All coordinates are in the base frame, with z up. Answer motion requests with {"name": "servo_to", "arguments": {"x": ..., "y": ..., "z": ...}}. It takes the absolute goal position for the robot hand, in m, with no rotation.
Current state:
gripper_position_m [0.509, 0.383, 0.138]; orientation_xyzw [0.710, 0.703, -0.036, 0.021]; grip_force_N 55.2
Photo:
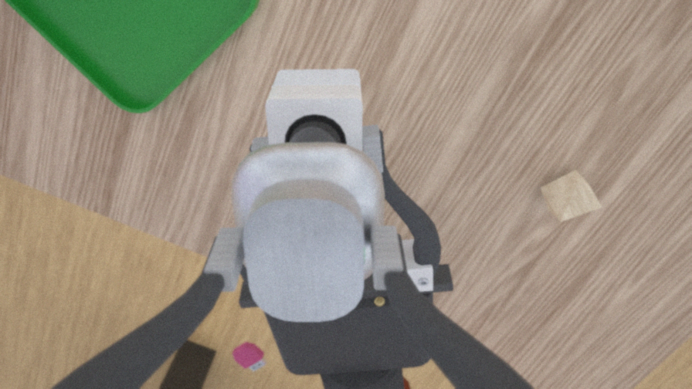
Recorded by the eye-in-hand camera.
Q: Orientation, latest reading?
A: [0.710, 0.703, -0.036, 0.021]
